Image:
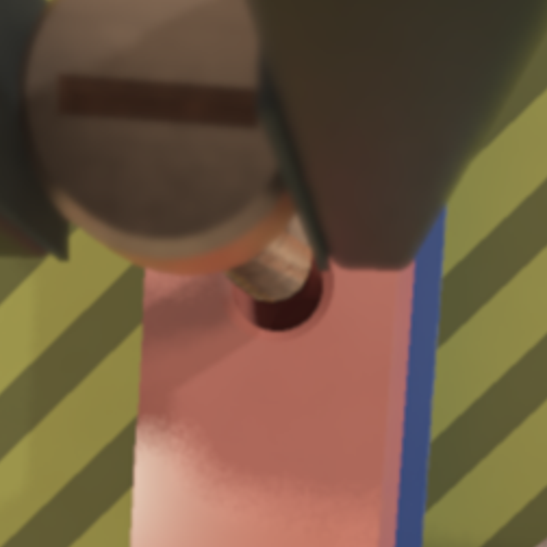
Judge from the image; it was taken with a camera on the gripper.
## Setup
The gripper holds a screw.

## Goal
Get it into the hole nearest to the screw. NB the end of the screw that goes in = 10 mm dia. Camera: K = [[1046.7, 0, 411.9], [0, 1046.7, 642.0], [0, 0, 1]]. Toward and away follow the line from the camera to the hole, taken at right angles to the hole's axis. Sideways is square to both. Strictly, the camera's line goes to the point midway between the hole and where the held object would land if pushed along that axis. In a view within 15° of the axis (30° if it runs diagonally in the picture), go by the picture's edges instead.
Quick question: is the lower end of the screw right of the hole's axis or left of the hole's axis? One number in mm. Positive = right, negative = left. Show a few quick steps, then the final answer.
Tip at (268, 255), hole at (275, 282)
Gap along the axis ≈ 10.5 mm
Pushed straight in, it lands at (282, 281)
Its miss has a component of 6.2 px right
Scale that way ≈ 8.23 px/mm
Offset = 6.2 / 8.23 = 0.8 mm
So: 0.8
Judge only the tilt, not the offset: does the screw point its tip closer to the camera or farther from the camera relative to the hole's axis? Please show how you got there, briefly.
If it were straight, the screw would be seen about 18° from end-on
It's seen about 13° from end-on
Its upper end leans 18 - 13 = 5° closer to the camera, so its tip points farther from the camera
So: Farther
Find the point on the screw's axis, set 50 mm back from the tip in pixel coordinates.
(161, 104)
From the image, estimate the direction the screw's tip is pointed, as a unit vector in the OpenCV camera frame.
[0.00, -0.17, 0.99]
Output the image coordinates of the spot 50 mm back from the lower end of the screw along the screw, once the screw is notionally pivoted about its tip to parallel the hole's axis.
(141, 25)
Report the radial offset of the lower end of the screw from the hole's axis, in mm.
0.8 mm
